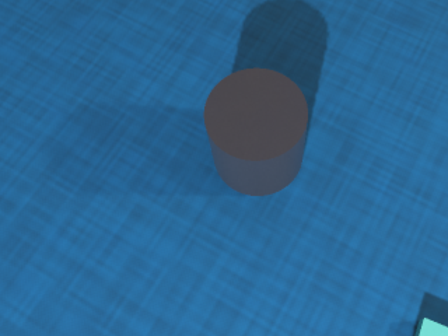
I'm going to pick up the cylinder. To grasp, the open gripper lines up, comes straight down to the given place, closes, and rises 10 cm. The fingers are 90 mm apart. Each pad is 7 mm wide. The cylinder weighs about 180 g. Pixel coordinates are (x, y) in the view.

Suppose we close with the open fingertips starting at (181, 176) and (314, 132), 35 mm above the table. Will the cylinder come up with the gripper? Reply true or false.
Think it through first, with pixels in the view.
Way in: clear.
The fingers overlap it by 28 mm from their tips.
Width at the pads: 58 mm
Once gripped, the pads press on it about 20° from head-on.
Weight: about 180 g
Center of mass: (257, 134), 13 mm horizontally from the middle of where it's gripped
The pads can hold that.
Answer: true
